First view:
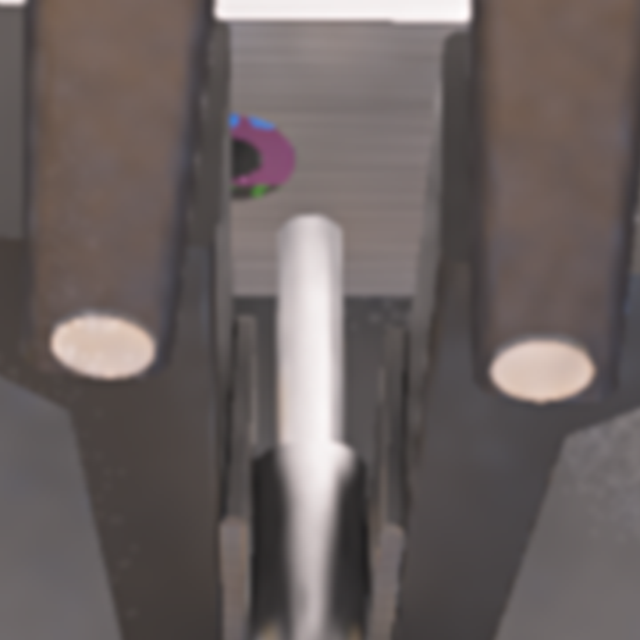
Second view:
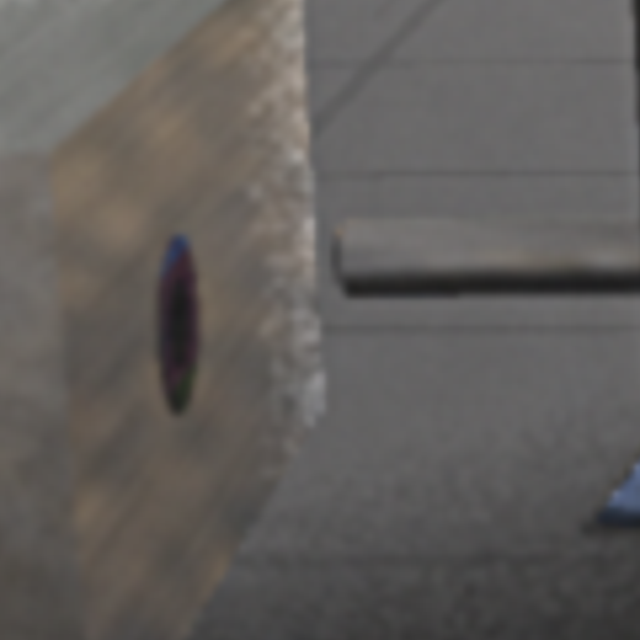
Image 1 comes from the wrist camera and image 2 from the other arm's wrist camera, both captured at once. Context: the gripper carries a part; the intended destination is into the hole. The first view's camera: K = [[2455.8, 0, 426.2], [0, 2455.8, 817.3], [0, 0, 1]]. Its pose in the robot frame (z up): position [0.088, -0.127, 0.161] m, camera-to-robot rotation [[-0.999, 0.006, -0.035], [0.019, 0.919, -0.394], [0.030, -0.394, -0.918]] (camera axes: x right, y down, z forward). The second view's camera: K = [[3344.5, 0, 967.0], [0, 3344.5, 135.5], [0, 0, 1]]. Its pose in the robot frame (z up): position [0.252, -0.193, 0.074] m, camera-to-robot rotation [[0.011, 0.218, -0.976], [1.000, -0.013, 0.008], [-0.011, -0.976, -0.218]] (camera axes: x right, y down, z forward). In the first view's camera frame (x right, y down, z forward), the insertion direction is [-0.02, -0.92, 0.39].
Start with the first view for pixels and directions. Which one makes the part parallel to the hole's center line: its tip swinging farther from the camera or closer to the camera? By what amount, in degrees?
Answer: 0°

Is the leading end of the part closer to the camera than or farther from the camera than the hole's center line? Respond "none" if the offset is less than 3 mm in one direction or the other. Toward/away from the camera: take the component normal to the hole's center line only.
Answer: none

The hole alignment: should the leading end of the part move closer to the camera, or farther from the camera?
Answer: farther

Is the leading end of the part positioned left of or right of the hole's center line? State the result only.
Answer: right

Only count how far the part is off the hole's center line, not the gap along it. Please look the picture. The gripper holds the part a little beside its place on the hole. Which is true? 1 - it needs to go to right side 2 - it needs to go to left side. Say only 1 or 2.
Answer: 2
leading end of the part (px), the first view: (310, 227)
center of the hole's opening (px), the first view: (228, 158)
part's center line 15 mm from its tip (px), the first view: (309, 429)
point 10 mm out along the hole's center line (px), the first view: (225, 286)
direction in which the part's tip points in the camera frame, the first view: [-0.02, -0.92, 0.39]
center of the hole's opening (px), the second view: (178, 324)
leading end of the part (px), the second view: (336, 258)
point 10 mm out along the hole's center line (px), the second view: (384, 321)
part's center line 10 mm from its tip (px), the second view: (536, 256)
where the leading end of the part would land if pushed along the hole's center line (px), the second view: (200, 260)
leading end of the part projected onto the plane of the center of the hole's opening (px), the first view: (310, 141)
